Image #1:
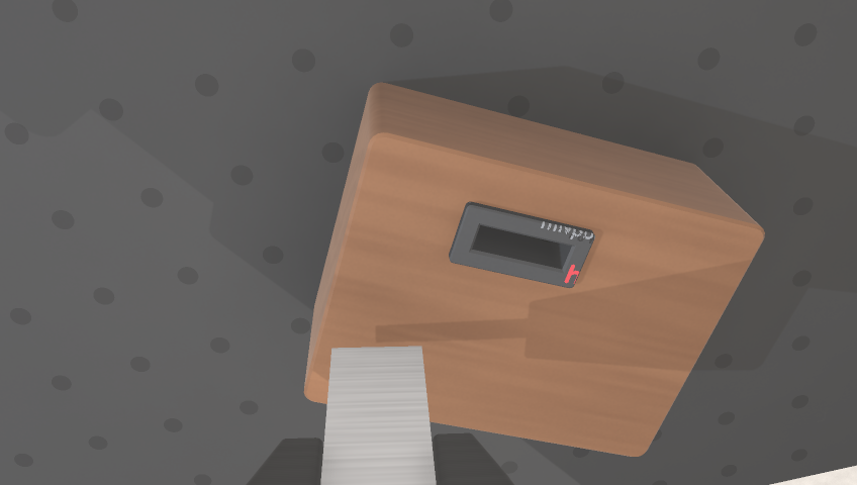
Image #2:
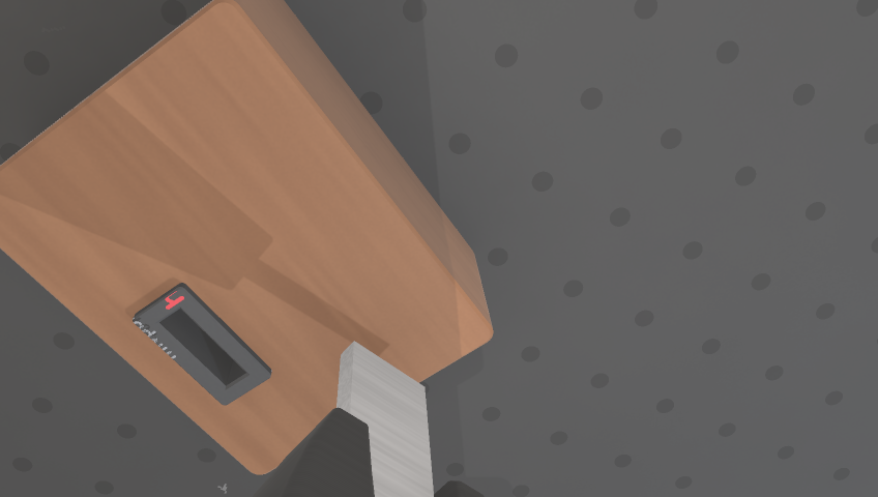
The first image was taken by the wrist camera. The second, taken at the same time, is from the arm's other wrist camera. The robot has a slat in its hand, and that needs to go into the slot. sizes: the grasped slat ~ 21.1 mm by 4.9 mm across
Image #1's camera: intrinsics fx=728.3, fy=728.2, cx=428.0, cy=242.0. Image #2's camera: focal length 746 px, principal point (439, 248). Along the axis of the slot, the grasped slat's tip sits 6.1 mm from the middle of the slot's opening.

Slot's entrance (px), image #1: (522, 248)
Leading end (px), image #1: (377, 355)
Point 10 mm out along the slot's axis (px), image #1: (531, 270)
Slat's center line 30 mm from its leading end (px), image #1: (378, 444)
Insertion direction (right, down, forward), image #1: [-0.07, -0.47, 0.88]
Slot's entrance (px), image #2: (203, 349)
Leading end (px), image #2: (383, 370)
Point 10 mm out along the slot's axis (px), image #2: (193, 375)
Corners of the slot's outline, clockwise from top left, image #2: (158, 324), (179, 309), (246, 374), (225, 387)
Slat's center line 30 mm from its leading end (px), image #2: (383, 463)
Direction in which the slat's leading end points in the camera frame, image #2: [-0.07, -0.46, 0.88]
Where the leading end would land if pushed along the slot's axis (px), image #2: (383, 355)
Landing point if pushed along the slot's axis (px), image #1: (376, 340)
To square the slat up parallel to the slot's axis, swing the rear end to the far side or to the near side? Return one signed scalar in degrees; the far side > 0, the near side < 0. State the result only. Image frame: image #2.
0
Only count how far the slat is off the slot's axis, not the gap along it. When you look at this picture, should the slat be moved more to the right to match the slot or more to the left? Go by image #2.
left
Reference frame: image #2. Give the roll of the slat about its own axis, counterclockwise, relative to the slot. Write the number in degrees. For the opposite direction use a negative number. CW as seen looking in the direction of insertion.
15
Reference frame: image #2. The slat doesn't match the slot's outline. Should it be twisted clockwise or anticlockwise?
clockwise
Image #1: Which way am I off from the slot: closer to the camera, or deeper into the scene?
Deeper into the scene.
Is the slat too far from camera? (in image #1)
Yes
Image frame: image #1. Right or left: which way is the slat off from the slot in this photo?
It's off to the left.
